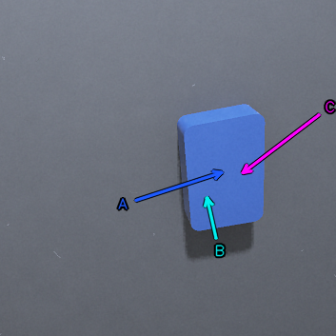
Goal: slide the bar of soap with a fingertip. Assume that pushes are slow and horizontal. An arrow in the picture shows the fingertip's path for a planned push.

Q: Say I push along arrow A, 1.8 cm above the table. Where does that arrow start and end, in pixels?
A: From (136, 200) to (221, 172)

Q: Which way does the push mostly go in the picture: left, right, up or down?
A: right

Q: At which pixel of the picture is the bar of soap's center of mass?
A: (220, 169)

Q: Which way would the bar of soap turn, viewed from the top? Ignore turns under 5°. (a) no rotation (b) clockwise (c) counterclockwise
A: a
